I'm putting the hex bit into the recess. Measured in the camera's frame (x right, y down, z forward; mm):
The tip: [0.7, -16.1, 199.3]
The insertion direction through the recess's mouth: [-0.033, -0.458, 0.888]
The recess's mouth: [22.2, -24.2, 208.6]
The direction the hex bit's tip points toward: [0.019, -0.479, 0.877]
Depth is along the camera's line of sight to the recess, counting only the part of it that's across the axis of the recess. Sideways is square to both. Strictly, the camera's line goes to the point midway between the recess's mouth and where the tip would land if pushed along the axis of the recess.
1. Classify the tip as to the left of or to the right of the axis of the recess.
Left
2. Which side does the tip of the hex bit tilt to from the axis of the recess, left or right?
Right
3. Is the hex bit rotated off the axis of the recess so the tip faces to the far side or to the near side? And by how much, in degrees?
Near side, 1°
